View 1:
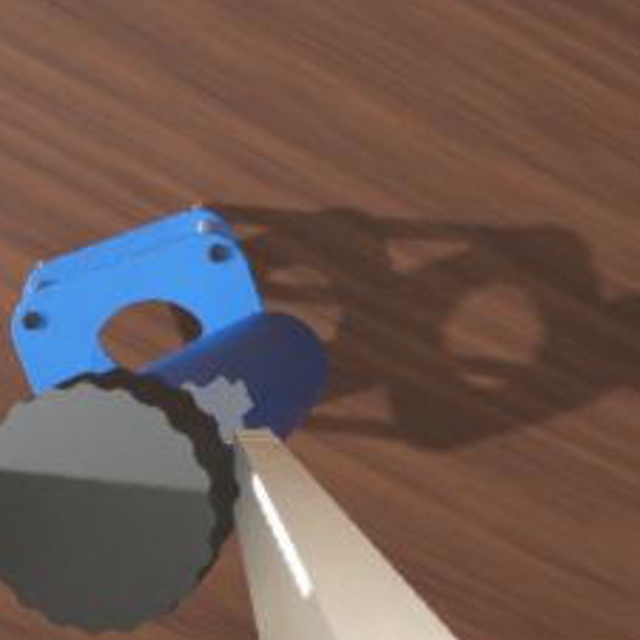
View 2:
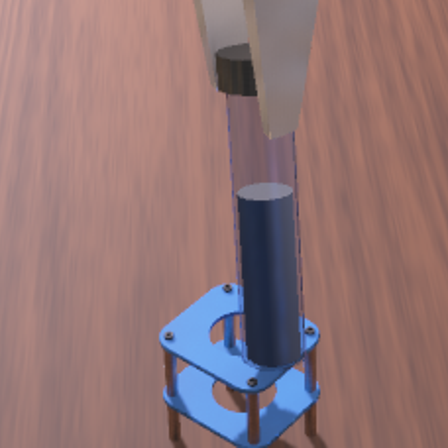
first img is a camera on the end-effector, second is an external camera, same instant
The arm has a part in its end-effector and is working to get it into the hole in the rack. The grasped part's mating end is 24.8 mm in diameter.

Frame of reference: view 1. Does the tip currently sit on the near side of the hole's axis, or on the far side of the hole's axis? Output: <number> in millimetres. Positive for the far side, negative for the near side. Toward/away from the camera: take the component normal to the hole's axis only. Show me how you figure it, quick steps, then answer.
View 1: tip at (271, 367), hole at (152, 358)
View 2: tip at (274, 358), hole at (242, 333)
Let g be the gap along the axis, d the offset away from view 1's camera, and s the offset to the right in view 1
s ≈ 24.5 mm
In view 1 it looks 4.1 mm out along the axis: 0.28 g + 0.95 d - 0.16 s = 4.1
In view 2 it looks -10.0 mm out along the axis: 0.75 g - 0.45 d - 0.48 s = -10.0
Solving: g = 6.3 mm, d = 6.6 mm
=> 6.6
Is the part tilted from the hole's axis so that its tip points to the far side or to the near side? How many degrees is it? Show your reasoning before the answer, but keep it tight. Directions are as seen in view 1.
Tip at (271, 367)
50 mm back along its center line: (220, 407)
If it were straight, that would be at (304, 449)
The difference has a component of 54.4 px to the near side
At about 5.36 px/mm, that's 54.4 / 5.36 = 10.1 mm
Its back end leans asin(10.1 / 50) = 12° that way, so its tip points to the far side
=> far side, 12°
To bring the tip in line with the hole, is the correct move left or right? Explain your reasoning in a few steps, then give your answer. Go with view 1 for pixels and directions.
Tip at (271, 367), hole at (152, 358)
Gap along the axis ≈ 6.3 mm
Pushed straight in, it lands at (267, 359)
Its miss has a component of 111.8 px right
Scale that way ≈ 4.57 px/mm
Offset = 111.8 / 4.57 = 24.5 mm
=> left
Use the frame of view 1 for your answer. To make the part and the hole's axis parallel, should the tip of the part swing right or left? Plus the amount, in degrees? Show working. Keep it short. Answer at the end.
Tip at (271, 367)
50 mm back along its center line: (220, 407)
If it were straight, that would be at (304, 449)
The difference has a component of 71.8 px left
At about 5.75 px/mm, that's 71.8 / 5.75 = 12.5 mm
Its back end leans asin(12.5 / 50) = 14° that way, so its tip points right
=> left, 14°
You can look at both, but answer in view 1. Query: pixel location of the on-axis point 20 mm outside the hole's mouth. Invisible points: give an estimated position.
(154, 385)
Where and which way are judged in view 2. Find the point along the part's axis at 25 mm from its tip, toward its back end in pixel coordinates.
(270, 297)
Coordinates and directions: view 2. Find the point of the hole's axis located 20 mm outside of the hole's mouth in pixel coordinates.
(240, 294)
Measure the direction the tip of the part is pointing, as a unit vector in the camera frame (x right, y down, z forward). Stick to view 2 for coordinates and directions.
[0.06, 0.98, 0.18]
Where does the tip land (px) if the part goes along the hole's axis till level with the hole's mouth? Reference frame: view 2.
(274, 371)
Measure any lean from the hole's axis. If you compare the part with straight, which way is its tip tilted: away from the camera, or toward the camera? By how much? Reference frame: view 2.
Toward the camera, 19 degrees
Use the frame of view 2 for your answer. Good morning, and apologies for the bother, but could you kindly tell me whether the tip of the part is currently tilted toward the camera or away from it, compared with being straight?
Toward
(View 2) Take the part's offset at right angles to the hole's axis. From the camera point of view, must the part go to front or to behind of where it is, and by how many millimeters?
To behind, 22.2 mm
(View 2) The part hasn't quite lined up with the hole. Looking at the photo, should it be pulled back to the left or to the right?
It should be pulled back to the left.
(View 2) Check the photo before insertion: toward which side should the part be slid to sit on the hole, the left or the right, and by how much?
The left, 12.3 mm
